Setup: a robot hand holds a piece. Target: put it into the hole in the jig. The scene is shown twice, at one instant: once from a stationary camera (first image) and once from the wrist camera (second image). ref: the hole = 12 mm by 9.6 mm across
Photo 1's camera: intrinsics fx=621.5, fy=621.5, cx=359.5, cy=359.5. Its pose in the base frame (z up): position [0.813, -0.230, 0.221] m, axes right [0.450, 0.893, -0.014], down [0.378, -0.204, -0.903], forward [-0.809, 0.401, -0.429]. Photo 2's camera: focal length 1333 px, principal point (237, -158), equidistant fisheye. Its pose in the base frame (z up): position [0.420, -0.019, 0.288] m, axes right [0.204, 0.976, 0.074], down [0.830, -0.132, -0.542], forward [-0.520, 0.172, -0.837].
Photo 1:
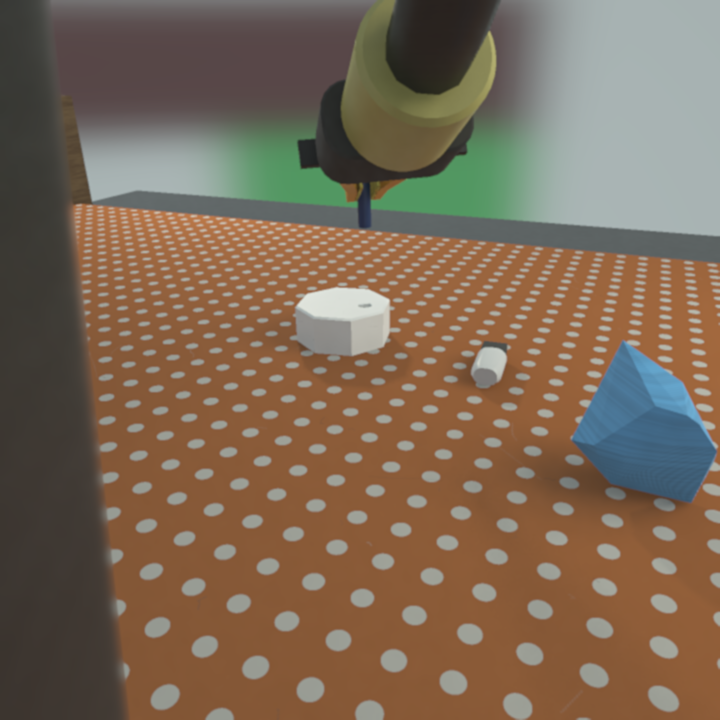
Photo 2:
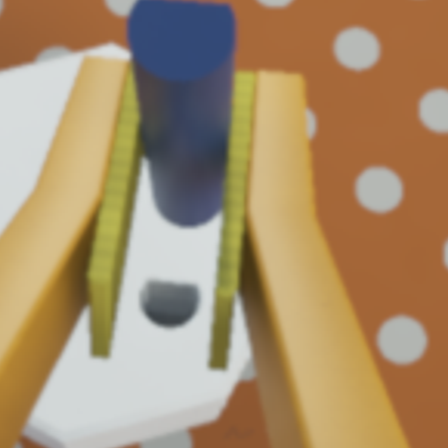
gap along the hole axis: 0.0685 m
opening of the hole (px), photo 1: (364, 305)
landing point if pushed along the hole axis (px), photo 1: (365, 305)
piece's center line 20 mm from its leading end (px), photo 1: (364, 202)
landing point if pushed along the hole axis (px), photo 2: (174, 299)
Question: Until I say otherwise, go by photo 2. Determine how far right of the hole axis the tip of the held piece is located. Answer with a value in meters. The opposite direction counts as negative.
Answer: 0.0010
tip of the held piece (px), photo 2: (188, 192)
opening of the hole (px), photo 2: (169, 298)
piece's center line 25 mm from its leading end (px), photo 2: (186, 147)
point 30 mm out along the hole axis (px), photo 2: (174, 259)
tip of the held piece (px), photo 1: (365, 226)
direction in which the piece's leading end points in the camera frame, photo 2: [-0.02, 0.48, 0.88]
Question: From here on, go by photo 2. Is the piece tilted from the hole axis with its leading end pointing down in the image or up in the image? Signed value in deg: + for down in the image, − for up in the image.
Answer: -4
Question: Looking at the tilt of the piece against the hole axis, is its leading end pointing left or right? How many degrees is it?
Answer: 3° right
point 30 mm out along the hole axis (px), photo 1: (364, 271)
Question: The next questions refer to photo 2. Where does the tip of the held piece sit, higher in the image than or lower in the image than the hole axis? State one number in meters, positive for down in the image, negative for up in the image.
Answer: 0.0001
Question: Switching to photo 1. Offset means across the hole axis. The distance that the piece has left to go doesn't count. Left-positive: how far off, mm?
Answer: -1.0 mm
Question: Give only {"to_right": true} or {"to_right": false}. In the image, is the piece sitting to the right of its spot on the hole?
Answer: {"to_right": true}
